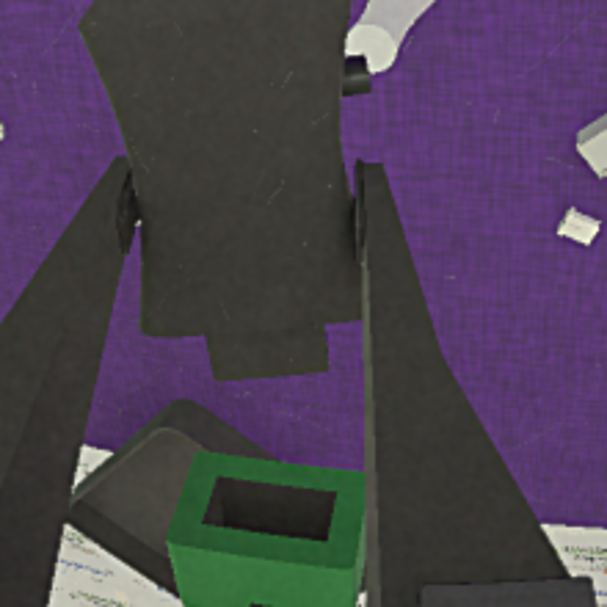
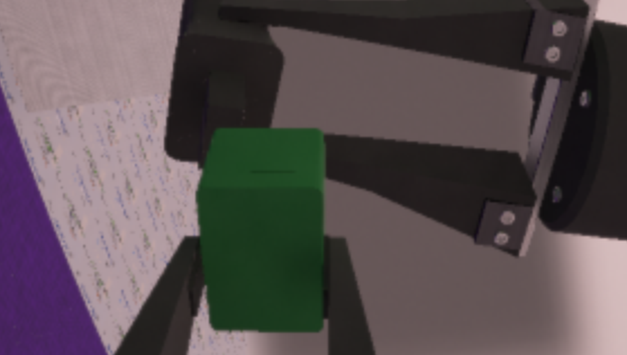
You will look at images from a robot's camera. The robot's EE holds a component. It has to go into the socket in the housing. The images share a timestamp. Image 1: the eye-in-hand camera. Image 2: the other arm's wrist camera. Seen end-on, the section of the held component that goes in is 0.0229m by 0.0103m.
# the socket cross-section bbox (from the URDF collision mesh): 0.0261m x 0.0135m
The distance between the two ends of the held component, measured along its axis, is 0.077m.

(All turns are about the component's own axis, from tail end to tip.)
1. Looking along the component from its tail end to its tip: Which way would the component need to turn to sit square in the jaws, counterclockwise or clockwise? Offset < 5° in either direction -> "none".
none
